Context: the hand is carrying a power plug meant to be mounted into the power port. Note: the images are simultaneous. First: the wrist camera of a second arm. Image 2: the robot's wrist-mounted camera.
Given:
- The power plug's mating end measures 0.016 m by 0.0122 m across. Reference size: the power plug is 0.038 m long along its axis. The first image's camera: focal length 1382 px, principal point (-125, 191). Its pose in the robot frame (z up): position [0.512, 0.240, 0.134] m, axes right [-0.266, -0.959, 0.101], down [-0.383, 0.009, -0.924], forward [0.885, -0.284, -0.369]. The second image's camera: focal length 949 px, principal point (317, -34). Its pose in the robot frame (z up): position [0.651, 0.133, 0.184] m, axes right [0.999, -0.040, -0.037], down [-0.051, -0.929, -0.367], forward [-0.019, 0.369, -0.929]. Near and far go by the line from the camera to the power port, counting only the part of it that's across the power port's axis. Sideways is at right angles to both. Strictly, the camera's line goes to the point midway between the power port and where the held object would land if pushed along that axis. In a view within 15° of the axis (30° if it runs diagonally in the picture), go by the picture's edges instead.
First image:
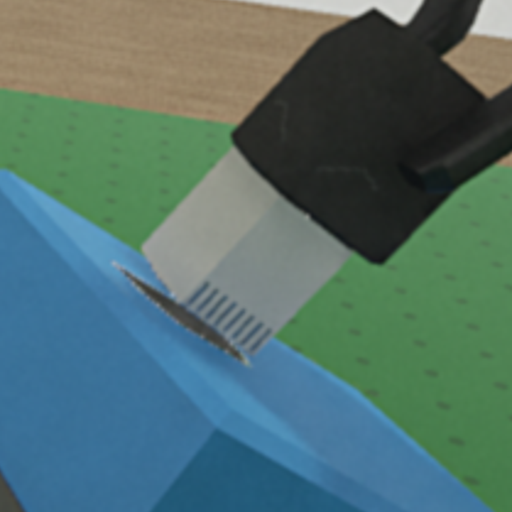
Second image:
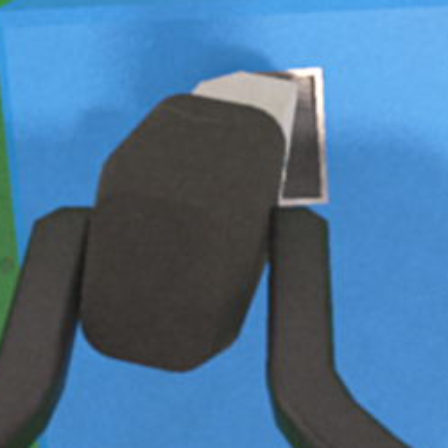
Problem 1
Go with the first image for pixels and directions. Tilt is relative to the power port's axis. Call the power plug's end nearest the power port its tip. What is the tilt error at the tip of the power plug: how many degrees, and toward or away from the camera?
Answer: 5° away from the camera
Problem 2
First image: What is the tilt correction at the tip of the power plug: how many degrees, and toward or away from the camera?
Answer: 5° toward the camera
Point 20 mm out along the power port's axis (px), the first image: (291, 183)
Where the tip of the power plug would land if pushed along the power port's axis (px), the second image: (244, 126)
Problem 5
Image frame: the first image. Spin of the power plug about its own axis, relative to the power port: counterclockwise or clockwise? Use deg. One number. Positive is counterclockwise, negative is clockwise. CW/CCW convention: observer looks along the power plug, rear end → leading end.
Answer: -12
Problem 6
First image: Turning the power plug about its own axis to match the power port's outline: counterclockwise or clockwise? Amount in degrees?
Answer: Counterclockwise, 12°
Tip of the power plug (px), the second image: (242, 133)
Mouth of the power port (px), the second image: (269, 139)
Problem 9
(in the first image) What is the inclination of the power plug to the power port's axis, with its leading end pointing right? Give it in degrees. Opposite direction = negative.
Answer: -5
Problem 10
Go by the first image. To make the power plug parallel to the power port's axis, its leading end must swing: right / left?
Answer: Right
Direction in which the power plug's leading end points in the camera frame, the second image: [0.13, -0.18, 0.98]
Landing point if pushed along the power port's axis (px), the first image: (189, 324)
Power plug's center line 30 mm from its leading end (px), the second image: (176, 242)
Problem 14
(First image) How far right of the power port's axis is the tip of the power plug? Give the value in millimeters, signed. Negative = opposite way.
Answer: 0.6
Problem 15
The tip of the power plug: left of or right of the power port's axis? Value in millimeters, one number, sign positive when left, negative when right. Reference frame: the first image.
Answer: -0.6
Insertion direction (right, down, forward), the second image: [0.01, -0.15, 0.99]
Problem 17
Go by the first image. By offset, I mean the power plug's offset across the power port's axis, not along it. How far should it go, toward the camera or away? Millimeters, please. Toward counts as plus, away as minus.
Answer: -3.6 mm
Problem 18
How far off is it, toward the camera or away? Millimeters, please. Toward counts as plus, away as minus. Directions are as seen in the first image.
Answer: +3.6 mm
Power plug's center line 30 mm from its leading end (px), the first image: (386, 112)
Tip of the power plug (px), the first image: (202, 307)
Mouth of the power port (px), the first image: (187, 318)
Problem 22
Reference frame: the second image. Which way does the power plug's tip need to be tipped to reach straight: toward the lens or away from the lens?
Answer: Away from the lens, by 3°.
